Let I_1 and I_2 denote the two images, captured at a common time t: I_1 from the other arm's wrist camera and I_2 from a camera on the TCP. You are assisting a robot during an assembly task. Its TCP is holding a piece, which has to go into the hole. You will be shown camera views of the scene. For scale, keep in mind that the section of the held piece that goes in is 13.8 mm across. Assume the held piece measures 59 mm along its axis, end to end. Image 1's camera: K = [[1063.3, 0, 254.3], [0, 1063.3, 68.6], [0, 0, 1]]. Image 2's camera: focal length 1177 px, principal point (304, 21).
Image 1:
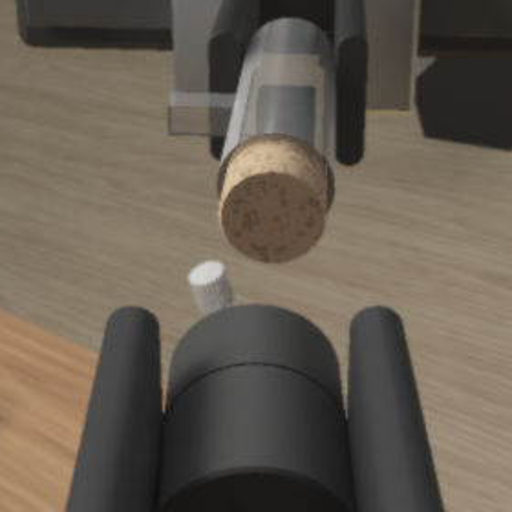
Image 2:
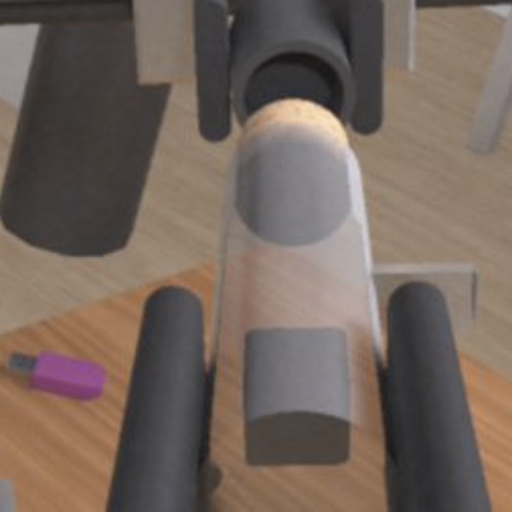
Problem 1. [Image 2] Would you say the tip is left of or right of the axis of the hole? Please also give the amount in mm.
Left, 1.5 mm

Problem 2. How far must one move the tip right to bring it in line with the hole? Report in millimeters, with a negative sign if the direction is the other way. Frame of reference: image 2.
+1.5

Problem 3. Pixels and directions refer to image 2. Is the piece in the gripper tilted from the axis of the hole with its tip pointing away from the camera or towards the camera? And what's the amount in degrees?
0 degrees

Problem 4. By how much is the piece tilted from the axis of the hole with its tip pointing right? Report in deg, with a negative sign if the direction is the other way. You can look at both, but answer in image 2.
+4

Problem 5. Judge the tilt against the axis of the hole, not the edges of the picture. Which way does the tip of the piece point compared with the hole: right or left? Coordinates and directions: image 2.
Right

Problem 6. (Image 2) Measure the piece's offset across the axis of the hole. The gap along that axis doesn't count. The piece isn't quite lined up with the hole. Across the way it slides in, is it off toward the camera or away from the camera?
toward
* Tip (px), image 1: (272, 218)
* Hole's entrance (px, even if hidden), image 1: (254, 376)
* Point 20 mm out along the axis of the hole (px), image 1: (254, 275)
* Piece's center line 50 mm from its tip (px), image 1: (288, 78)
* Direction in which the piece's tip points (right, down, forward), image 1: [-0.07, 0.35, -0.93]
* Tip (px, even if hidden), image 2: (292, 147)
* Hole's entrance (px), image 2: (294, 97)
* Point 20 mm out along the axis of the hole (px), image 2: (306, 160)
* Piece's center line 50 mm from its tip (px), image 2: (296, 418)
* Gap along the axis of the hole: 25.6 mm
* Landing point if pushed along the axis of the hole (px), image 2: (278, 68)
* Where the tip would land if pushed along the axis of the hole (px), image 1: (275, 339)

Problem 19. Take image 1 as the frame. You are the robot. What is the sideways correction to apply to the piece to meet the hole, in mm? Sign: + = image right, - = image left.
-2.3 mm

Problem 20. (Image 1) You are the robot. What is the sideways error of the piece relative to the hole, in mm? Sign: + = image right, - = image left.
+2.3 mm

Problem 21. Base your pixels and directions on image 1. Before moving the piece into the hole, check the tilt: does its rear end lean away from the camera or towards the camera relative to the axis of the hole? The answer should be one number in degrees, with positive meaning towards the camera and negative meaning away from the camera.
-1
